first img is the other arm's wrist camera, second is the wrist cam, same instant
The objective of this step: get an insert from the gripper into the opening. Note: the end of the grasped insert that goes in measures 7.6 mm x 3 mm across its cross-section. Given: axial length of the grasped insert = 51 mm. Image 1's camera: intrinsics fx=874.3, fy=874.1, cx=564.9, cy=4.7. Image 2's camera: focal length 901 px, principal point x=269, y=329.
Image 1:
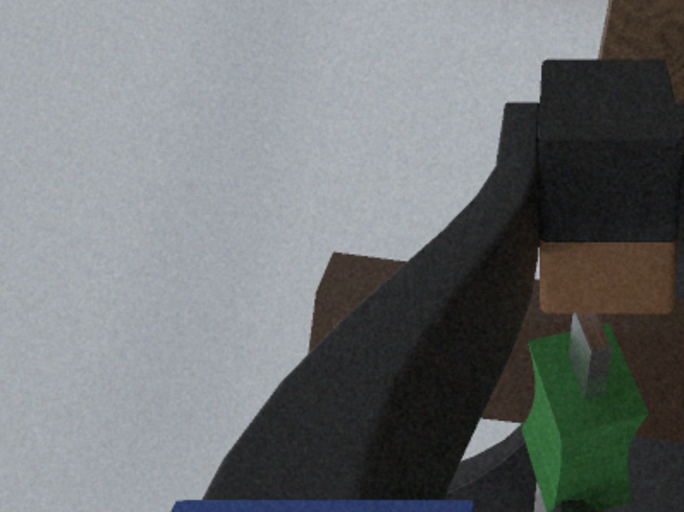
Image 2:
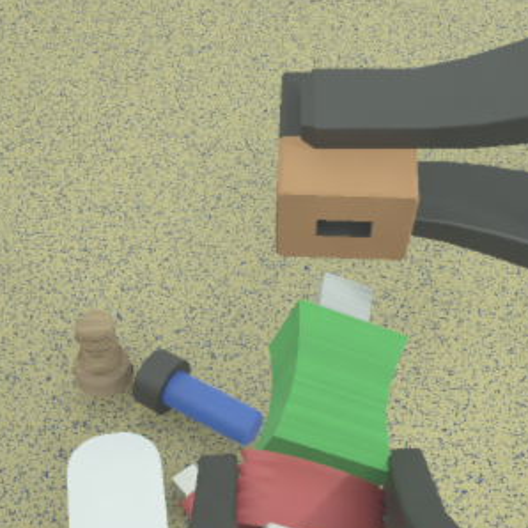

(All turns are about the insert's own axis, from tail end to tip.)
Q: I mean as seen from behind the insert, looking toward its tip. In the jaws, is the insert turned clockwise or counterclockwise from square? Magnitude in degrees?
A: Clockwise, 19.7°
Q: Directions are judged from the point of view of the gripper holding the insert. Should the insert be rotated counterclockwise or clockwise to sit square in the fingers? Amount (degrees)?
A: Counterclockwise, 19.7°
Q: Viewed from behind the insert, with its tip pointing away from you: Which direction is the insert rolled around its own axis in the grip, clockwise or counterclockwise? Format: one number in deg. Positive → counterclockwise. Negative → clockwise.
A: -19.7
